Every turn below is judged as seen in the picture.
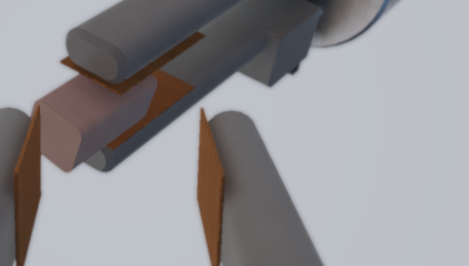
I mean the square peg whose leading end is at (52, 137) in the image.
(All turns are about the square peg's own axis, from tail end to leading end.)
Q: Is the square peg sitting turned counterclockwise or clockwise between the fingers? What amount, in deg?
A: clockwise, 10°
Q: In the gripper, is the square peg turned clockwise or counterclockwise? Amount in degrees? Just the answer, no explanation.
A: clockwise, 10°
